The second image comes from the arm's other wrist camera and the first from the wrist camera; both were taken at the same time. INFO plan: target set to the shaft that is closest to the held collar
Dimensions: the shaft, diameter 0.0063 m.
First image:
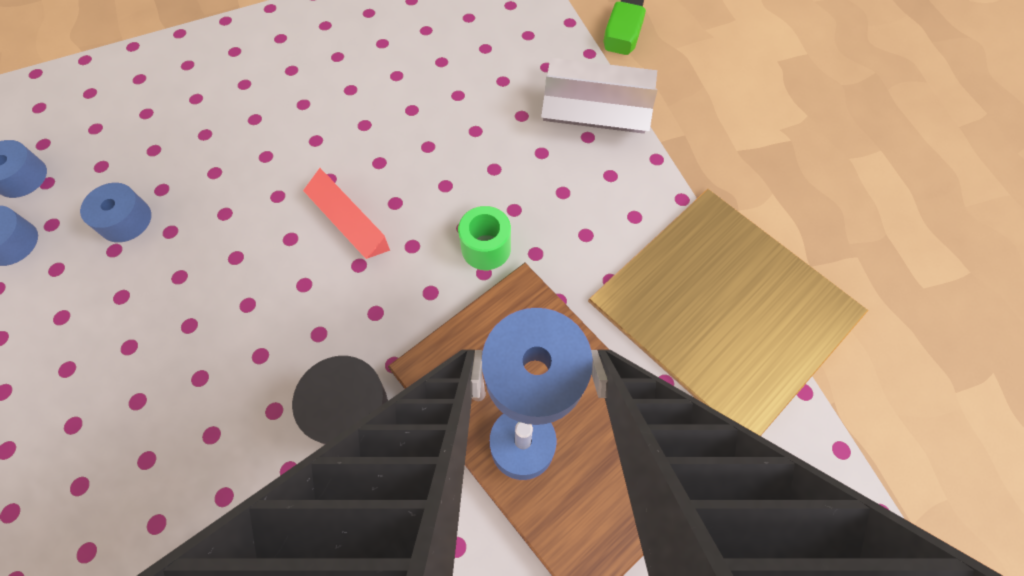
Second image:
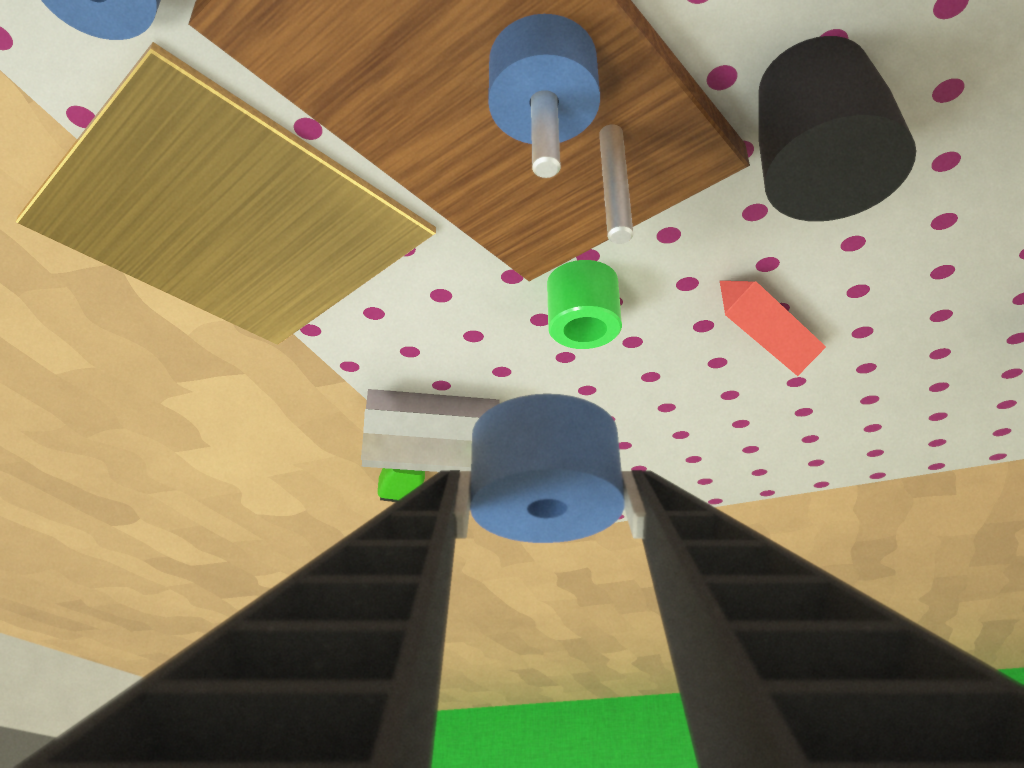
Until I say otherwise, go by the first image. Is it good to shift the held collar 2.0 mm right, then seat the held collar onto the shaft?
Not yet. That move goes the wrong way. Swing the held collar's rear end 5° toward the top of the picture, pivoting on its leading end. Shift the held collar 2.0 mm left. Then push it straight on.
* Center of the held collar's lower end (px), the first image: (535, 373)
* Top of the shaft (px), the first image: (523, 428)
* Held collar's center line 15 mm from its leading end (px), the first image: (537, 360)
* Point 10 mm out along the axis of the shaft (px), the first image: (524, 422)
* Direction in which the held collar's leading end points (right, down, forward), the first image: [0.01, 0.34, 0.94]
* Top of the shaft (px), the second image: (546, 169)
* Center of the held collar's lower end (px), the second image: (544, 435)
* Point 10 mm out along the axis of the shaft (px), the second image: (547, 202)
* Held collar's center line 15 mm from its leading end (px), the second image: (547, 508)
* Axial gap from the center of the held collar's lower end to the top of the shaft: 67.3 mm
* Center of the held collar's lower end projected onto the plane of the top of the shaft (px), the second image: (537, 170)
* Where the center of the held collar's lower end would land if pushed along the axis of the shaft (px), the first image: (529, 427)
